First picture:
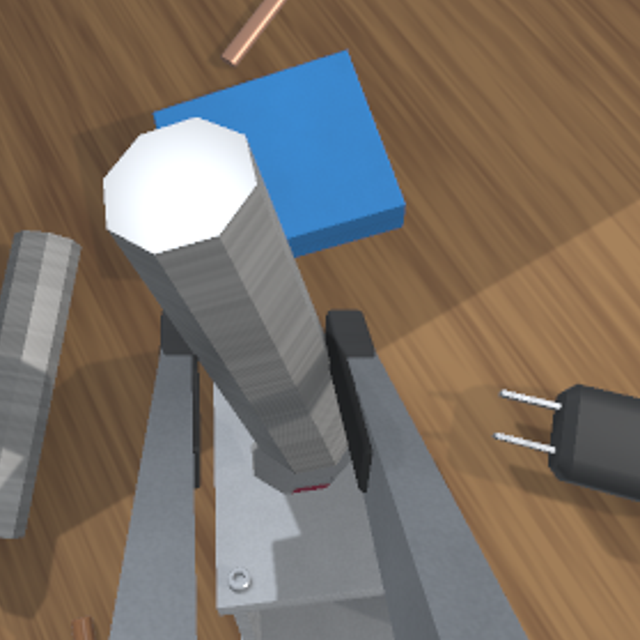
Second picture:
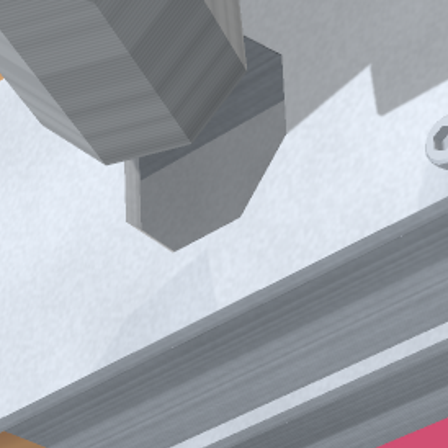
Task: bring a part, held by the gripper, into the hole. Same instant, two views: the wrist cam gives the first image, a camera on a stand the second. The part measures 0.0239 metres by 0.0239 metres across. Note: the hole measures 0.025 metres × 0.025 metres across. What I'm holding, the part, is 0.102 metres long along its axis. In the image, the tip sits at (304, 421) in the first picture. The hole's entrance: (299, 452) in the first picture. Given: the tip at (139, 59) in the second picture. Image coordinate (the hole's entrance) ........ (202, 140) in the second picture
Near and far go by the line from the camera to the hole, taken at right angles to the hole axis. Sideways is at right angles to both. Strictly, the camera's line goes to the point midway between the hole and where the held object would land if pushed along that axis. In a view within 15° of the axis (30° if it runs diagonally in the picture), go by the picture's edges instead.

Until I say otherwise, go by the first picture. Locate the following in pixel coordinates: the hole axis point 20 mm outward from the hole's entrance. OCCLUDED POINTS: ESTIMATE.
(283, 393)
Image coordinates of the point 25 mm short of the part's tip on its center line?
(283, 381)
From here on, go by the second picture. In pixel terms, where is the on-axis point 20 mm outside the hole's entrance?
(73, 67)
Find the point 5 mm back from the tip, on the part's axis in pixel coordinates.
(123, 36)
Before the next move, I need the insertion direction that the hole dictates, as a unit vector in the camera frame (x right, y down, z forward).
[0.67, 0.25, 0.70]
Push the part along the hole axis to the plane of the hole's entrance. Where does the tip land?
(216, 104)
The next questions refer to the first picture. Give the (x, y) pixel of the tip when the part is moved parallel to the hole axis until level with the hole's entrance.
(314, 457)
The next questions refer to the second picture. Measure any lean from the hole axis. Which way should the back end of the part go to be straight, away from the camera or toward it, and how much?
Away from the camera, 20.3 degrees.
